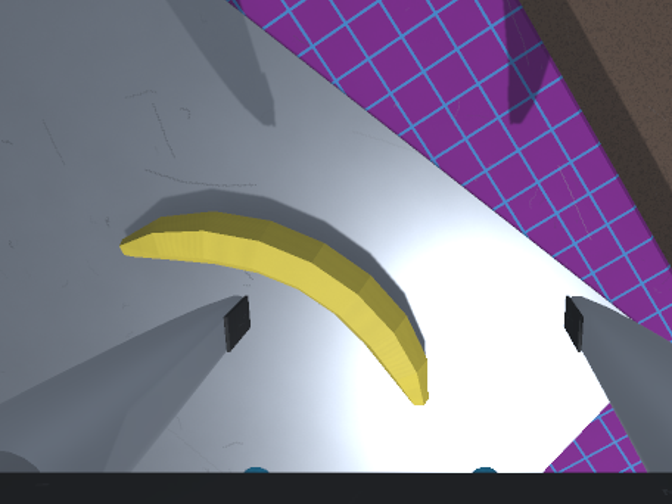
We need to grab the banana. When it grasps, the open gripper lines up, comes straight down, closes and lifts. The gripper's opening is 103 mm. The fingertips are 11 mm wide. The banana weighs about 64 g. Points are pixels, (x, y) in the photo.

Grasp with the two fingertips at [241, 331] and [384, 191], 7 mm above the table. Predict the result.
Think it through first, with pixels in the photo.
Way in: clear.
The fingers overlap it by 16 mm from their tips.
Width at the pads: 31 mm
Once gripped, the pads press on it about 5° from head-on.
Weight: about 64 g
Center of mass: [302, 282], 10 mm horizontally from the middle of where it's gripped
The pads can hold that.
Answer: It's held firmly, and lifts cleanly.
